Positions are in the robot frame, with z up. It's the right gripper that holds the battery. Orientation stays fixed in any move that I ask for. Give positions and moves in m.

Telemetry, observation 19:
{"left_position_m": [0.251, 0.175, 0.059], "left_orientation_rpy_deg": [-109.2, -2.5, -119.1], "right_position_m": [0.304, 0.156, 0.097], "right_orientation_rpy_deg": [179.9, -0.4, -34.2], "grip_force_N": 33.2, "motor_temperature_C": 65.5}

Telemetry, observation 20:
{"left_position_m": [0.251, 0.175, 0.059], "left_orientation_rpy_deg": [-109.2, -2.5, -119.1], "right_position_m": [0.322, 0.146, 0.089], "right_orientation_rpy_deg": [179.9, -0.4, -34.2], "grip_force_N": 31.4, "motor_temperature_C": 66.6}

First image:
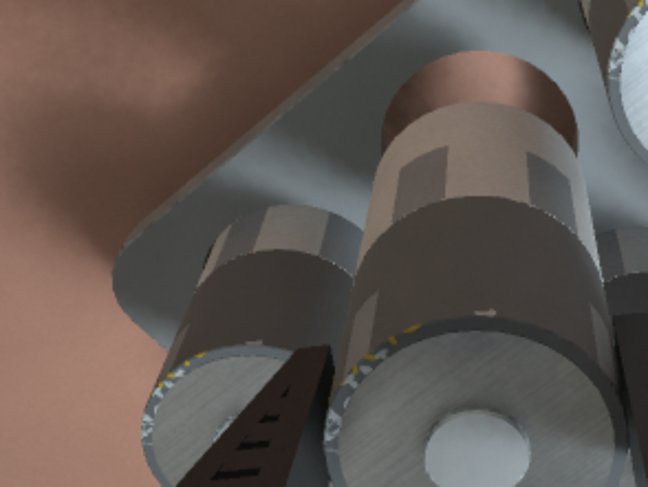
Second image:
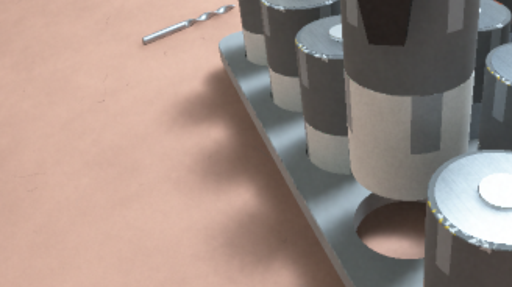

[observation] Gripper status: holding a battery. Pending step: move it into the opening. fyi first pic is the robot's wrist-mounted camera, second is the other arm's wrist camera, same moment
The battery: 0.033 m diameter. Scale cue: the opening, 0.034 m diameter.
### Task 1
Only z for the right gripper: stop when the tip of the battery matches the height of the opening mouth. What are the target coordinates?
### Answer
[0.322, 0.146, 0.067]
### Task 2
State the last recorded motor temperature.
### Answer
66.6 C
